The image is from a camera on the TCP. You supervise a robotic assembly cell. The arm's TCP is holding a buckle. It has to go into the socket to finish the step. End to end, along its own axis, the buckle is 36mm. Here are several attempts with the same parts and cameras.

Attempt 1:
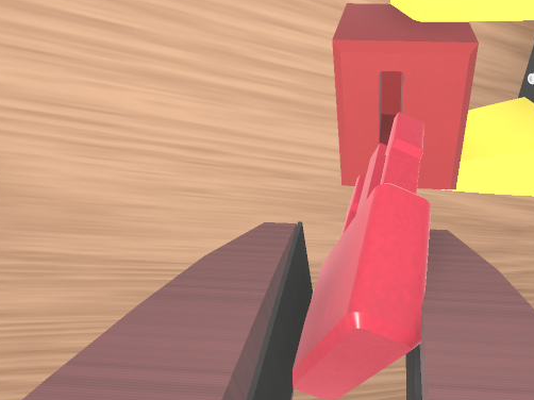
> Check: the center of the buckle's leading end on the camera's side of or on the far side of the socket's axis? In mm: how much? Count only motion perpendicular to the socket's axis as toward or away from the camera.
6 mm to the camera's side

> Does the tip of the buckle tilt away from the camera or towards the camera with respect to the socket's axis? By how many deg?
5° towards

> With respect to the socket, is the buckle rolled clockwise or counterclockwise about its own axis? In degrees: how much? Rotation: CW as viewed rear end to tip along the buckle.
23° clockwise

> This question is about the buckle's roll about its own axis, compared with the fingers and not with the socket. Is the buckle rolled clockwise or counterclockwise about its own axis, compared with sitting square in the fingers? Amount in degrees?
23° clockwise

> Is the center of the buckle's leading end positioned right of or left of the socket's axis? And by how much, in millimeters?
0 mm

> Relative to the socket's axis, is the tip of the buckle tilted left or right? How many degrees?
7° right
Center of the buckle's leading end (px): (387, 153)

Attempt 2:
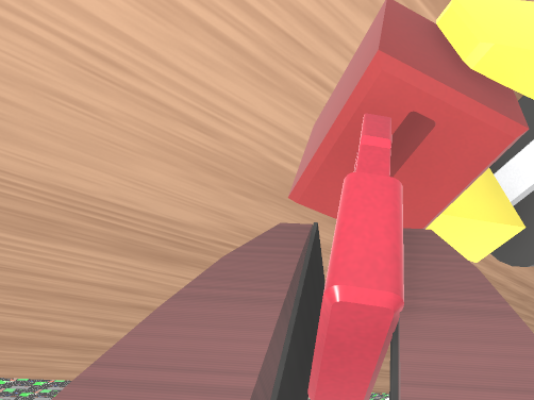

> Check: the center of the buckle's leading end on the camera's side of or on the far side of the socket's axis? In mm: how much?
2 mm to the camera's side

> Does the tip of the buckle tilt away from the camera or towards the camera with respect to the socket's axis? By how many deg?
3° away

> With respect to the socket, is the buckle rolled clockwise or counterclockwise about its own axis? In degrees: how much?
19° counterclockwise

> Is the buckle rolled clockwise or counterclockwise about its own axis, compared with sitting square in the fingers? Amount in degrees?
9° clockwise

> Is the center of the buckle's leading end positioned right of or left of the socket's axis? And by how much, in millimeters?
5 mm left

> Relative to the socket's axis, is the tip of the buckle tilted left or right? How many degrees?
2° left
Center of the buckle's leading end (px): (369, 158)

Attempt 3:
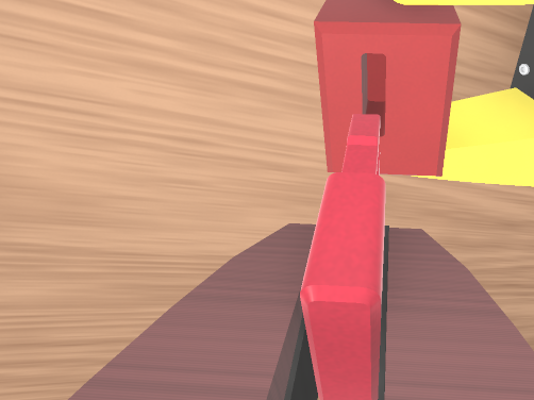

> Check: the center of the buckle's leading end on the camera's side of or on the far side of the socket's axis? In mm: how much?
0 mm

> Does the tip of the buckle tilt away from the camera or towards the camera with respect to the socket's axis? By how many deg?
0°

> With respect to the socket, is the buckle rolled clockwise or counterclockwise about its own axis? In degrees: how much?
0°

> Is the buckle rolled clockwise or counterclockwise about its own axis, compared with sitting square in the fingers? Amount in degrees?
0°

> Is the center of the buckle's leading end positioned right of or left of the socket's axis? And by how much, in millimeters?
0 mm

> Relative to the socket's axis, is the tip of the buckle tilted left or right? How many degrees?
0°
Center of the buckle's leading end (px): (367, 158)

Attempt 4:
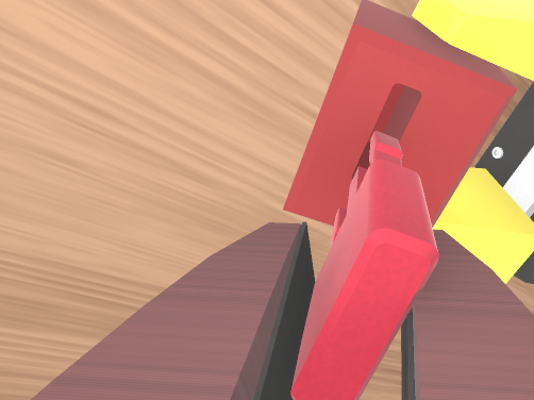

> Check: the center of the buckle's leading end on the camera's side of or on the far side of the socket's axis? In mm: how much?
8 mm to the far side

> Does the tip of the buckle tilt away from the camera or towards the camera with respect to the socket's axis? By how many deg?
7° away

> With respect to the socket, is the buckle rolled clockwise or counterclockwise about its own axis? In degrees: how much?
1° clockwise

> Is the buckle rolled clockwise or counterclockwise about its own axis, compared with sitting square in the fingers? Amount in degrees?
23° clockwise

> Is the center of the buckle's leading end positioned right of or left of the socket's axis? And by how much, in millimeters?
3 mm left

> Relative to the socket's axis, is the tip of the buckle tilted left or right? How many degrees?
1° left
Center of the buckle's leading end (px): (366, 178)
